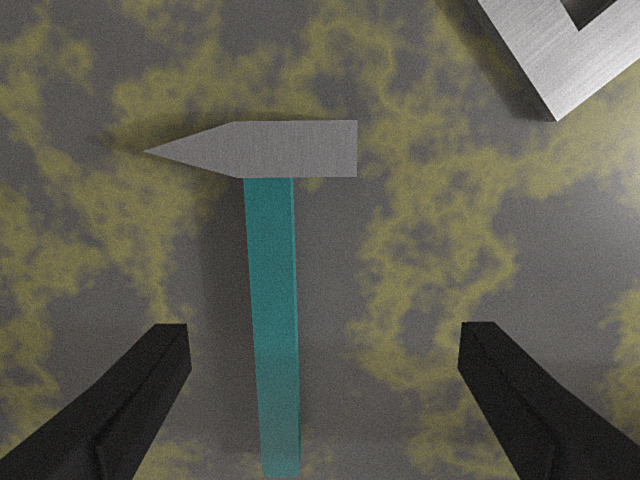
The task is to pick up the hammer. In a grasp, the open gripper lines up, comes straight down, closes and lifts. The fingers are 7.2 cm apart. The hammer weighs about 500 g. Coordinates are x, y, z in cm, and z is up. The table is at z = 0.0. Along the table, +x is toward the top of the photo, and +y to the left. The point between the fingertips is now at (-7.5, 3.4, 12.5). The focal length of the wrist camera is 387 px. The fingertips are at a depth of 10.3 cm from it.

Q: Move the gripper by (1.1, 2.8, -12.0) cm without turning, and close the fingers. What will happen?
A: It's held firmly, and lifts cleanly.

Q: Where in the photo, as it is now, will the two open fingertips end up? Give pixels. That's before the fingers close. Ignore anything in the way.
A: (208, 212) and (338, 211)

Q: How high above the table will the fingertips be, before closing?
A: 0.6 cm

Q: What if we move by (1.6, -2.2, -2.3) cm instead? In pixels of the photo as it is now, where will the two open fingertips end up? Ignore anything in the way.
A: (279, 262) and (510, 260)
